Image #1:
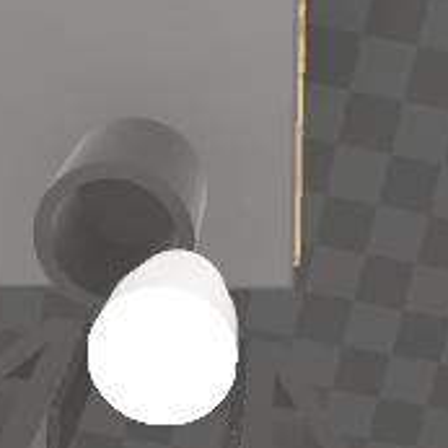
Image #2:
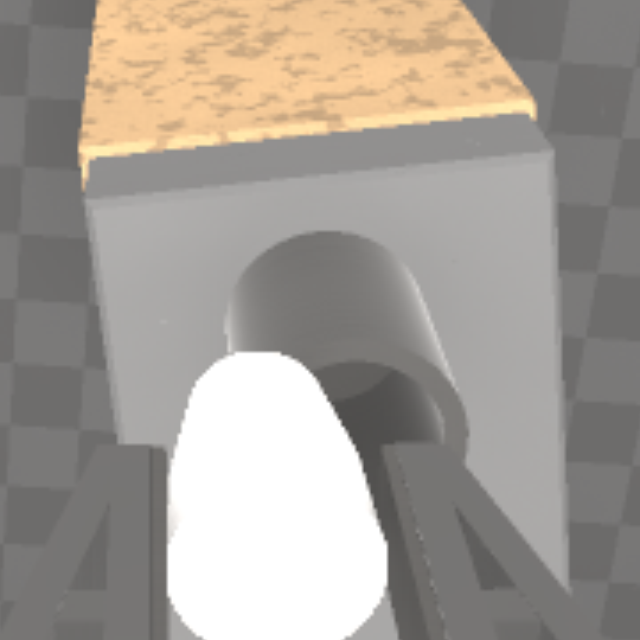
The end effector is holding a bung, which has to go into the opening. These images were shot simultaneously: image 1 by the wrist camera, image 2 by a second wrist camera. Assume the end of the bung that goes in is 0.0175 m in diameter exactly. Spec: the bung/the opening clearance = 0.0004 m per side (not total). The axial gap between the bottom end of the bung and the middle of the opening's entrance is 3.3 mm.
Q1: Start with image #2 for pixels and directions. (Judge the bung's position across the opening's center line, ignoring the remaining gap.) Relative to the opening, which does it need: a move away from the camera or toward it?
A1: away

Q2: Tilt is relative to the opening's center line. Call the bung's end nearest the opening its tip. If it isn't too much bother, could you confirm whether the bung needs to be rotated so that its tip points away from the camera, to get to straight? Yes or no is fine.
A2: Yes

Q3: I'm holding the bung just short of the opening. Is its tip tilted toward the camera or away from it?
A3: Toward the camera.

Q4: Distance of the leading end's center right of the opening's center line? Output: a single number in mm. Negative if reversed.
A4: -8.9

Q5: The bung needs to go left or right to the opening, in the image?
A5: Right
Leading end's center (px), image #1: (179, 293)
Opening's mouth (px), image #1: (114, 240)
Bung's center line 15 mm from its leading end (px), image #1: (168, 333)
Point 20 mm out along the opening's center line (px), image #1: (91, 294)
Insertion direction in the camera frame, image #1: [0.02, -0.43, 0.90]
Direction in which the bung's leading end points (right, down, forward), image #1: [0.02, -0.38, 0.92]
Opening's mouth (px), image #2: (353, 442)
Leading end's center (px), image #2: (256, 409)
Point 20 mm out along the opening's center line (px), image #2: (382, 567)
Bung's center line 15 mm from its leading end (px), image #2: (268, 507)
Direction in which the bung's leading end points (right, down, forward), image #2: [0.00, -0.35, 0.94]
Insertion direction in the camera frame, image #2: [0.00, -0.30, 0.95]
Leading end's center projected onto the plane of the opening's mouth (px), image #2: (254, 392)
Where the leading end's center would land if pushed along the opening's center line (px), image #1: (181, 285)

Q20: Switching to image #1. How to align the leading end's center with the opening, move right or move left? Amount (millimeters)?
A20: 11.1 mm left

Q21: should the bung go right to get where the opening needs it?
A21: no
